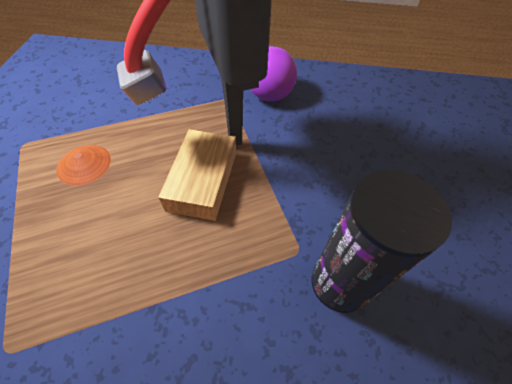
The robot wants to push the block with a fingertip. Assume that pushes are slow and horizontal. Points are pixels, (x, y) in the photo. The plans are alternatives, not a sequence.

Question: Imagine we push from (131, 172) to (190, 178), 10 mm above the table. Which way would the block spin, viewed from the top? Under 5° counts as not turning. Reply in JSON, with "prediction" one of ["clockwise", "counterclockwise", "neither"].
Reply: {"prediction": "counterclockwise"}

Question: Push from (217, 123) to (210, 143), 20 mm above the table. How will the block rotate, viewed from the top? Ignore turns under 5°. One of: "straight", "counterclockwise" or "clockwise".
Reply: straight

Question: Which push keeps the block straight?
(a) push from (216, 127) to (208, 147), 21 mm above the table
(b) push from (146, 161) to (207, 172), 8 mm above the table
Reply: (a)

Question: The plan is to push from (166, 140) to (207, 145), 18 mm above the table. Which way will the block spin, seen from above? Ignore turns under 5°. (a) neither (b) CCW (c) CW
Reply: c

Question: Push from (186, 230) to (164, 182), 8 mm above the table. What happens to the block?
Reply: It slides, and turns clockwise by about 35° (seen from above).

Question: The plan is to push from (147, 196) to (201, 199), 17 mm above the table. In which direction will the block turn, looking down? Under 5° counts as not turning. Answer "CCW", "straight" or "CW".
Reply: CCW

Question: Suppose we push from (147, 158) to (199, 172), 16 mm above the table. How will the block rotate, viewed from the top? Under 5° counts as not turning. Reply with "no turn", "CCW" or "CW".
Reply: no turn

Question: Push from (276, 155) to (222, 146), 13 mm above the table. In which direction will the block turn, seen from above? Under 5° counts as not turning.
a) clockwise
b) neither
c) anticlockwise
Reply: c

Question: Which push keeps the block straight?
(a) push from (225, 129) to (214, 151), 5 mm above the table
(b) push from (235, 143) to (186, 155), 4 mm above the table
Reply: (a)

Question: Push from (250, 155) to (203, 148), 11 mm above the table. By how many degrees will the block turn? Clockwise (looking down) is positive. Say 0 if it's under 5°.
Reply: -36

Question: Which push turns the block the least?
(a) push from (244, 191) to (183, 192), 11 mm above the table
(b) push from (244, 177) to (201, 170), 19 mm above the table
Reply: (b)
